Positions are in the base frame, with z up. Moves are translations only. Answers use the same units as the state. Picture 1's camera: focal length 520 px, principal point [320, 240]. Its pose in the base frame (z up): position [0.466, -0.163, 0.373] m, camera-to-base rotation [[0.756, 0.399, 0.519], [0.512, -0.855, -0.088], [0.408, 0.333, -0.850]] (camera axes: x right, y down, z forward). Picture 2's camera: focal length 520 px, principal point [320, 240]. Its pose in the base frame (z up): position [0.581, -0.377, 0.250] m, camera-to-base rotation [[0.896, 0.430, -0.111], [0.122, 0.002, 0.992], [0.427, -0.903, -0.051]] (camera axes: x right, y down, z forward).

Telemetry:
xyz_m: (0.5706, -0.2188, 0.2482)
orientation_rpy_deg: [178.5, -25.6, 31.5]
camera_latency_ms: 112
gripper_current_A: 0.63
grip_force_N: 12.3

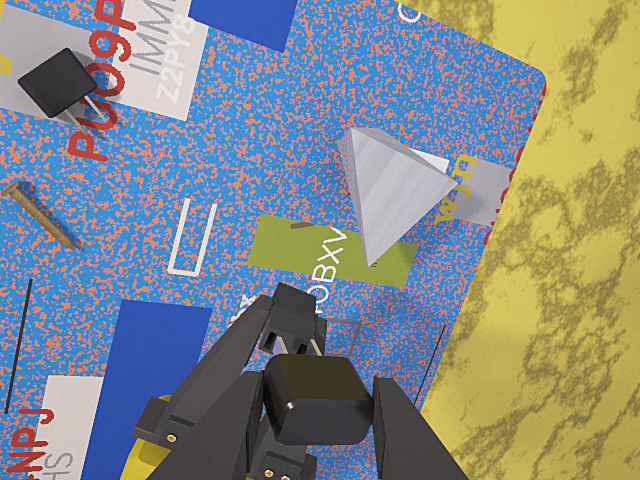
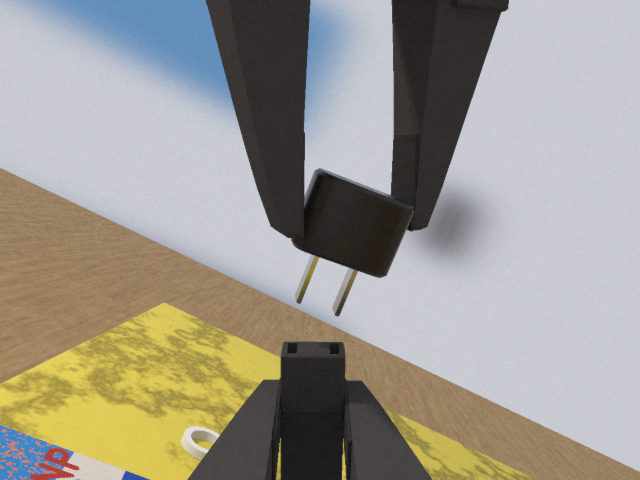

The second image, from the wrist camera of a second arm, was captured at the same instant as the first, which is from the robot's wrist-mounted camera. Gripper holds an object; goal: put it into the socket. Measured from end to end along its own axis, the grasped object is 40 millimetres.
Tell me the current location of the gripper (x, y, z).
(0.5706, -0.2188, 0.2482)
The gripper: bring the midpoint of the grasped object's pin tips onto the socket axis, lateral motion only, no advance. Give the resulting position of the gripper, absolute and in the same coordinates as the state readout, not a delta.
(0.5716, -0.2266, 0.2468)
